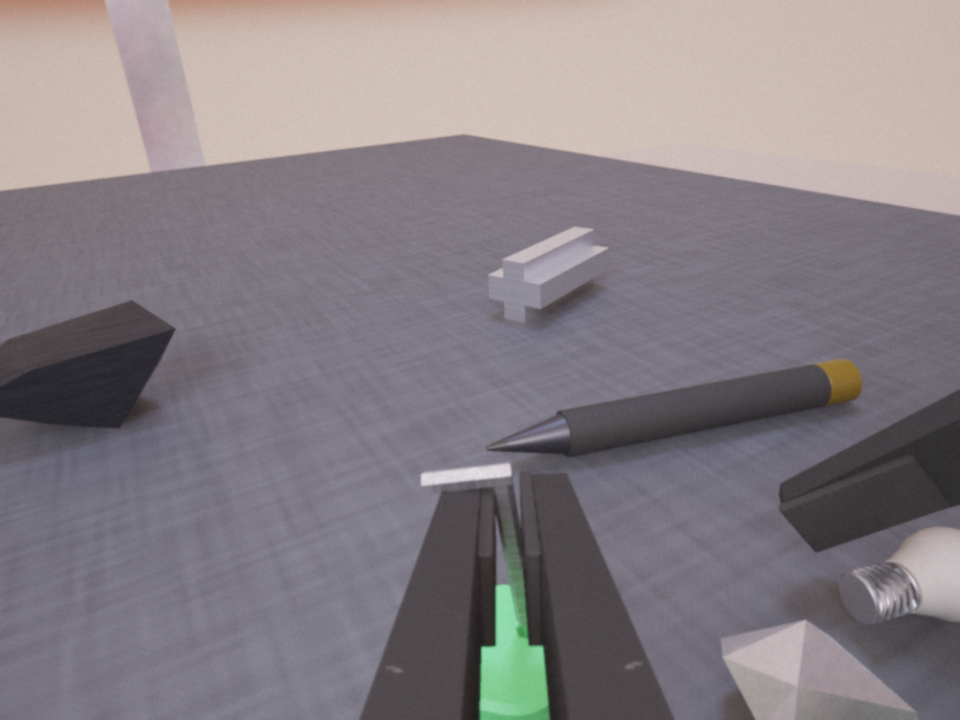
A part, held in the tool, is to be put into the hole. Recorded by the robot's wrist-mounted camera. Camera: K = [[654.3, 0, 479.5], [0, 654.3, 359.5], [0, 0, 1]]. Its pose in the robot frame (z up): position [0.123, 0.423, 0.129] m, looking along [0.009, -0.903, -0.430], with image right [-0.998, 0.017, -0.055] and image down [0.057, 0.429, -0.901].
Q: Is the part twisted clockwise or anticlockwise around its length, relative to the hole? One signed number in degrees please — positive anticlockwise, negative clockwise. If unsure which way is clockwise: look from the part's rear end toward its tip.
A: 14
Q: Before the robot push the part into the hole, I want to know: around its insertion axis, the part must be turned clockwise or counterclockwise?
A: Clockwise
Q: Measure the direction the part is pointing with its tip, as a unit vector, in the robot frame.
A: [-0.10, -0.08, -0.99]
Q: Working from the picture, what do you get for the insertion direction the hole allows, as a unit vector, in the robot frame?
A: [0.00, 0.00, -1.00]
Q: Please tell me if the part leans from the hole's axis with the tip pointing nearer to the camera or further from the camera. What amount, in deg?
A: further, 5°
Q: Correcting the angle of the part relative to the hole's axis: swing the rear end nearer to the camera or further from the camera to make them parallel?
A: further
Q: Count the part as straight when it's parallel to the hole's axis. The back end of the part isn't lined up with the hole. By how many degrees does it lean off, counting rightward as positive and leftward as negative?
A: -6°
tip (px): [526, 619]
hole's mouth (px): [526, 629]
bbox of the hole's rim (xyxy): [516, 621, 536, 637]
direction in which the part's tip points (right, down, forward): [0.15, 0.85, 0.50]
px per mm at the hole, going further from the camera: 3.7
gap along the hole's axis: 3 mm
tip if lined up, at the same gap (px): [526, 619]
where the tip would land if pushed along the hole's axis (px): [526, 629]
